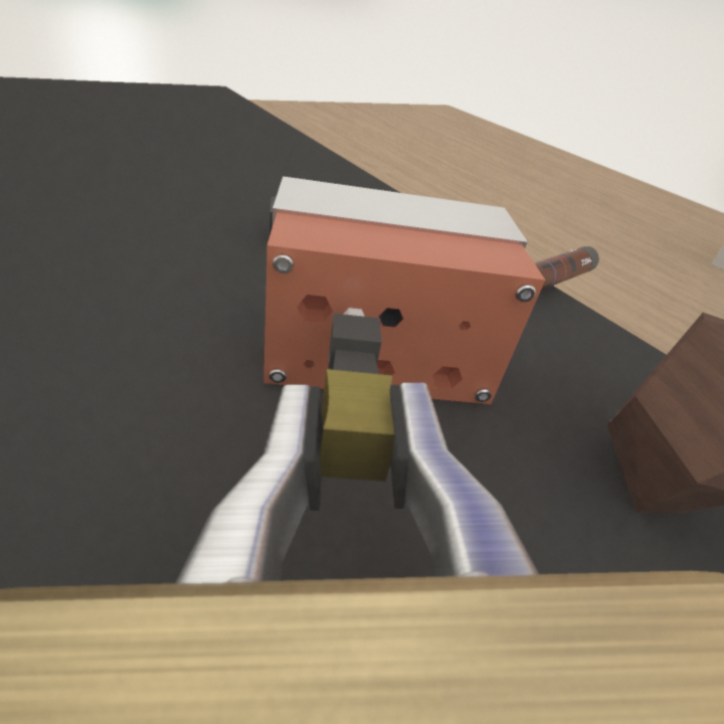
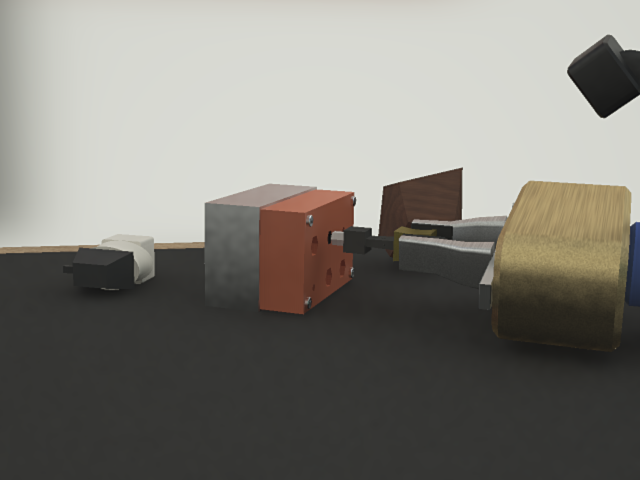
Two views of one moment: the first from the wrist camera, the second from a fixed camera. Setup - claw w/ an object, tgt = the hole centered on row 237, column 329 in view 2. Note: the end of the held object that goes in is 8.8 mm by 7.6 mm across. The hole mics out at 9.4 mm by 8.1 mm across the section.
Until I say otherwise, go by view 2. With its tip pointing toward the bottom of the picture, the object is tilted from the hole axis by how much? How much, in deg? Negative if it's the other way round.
0.0
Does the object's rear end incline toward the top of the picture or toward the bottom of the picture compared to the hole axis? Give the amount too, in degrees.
0.0°
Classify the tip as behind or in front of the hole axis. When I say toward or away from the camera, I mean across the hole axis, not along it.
In front
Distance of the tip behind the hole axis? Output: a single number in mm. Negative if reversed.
-14
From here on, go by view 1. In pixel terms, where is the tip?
[353, 317]
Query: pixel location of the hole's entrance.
[391, 317]
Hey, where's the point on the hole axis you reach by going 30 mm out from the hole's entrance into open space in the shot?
[397, 370]
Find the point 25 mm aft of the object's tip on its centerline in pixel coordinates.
[354, 363]
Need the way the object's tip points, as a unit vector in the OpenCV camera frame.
[-0.02, -0.63, 0.78]
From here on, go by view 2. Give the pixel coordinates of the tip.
[333, 237]
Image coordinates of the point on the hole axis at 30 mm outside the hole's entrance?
[376, 241]
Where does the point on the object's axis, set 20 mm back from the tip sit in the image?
[365, 240]
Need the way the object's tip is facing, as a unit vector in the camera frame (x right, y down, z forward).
[-0.94, -0.09, 0.33]
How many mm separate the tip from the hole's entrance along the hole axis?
7 mm
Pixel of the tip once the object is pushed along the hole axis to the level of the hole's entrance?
[322, 236]
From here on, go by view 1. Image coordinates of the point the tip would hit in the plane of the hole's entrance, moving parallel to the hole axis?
[353, 306]
